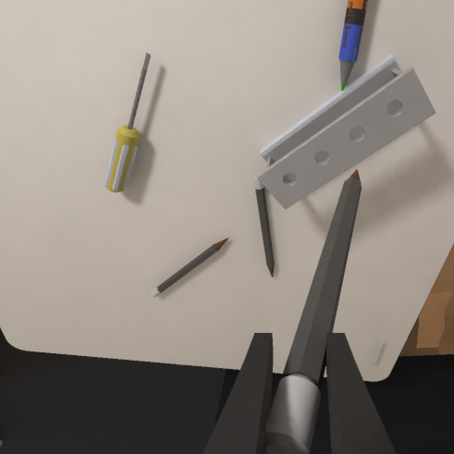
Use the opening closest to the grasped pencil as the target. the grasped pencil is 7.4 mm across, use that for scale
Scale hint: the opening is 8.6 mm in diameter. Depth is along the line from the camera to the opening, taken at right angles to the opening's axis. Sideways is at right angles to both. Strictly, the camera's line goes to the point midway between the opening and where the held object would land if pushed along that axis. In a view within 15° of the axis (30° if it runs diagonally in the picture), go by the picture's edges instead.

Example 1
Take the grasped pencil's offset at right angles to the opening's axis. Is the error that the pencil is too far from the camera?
No
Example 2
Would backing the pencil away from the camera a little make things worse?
No
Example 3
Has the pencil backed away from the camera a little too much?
No
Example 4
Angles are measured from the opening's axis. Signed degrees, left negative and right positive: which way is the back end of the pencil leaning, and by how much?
-13°
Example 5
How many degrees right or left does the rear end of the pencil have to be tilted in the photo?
13° right.
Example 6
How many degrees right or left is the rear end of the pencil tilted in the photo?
13° left.
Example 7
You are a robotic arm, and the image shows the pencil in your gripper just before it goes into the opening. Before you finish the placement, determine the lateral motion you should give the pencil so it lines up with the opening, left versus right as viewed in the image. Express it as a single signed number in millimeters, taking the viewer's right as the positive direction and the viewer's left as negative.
+7.3 mm
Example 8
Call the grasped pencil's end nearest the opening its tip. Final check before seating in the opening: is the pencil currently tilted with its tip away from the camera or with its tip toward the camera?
It is tilted with its tip 7° away from the camera.
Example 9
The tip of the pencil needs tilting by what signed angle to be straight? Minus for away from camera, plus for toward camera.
+7°
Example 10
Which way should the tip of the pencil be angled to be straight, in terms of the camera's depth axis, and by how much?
Toward the camera, 7°
